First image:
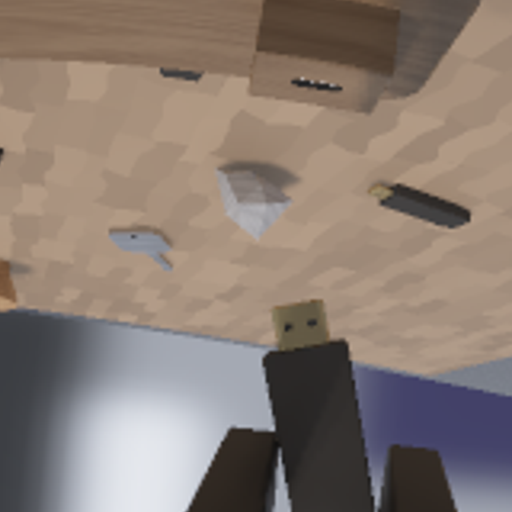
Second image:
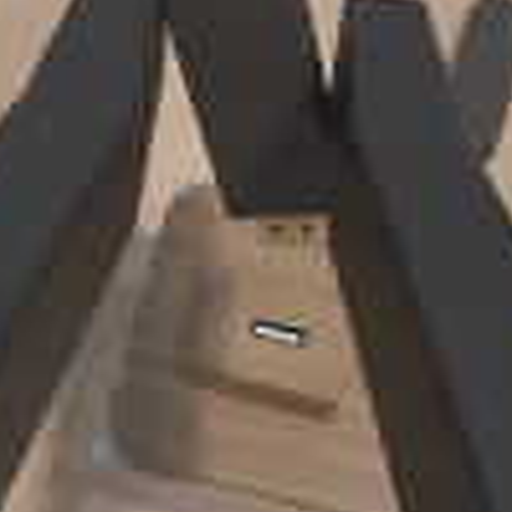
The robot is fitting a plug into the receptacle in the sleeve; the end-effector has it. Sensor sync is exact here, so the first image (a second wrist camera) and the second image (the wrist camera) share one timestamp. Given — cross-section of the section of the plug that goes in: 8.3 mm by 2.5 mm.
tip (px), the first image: [296, 303]
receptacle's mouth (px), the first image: [317, 85]
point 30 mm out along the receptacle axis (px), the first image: [296, 255]
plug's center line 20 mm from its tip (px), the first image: [319, 427]
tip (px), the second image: [297, 237]
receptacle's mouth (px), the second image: [279, 333]
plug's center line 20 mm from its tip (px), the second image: [266, 121]
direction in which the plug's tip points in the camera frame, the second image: [0.19, 0.70, 0.69]
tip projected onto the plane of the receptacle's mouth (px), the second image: [273, 331]
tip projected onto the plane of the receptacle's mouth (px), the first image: [322, 86]

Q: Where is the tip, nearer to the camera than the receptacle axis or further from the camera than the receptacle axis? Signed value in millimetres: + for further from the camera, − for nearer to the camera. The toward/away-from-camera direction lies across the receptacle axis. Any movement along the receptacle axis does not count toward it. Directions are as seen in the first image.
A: 0.1

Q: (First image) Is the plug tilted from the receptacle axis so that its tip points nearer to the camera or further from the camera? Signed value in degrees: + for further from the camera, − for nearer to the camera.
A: -16

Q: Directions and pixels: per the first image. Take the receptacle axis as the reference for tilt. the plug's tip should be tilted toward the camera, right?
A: no

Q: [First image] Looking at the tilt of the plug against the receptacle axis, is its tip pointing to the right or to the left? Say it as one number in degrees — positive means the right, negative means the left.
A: -17

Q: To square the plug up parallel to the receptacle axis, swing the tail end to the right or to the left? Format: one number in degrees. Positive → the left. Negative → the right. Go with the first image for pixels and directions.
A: 17
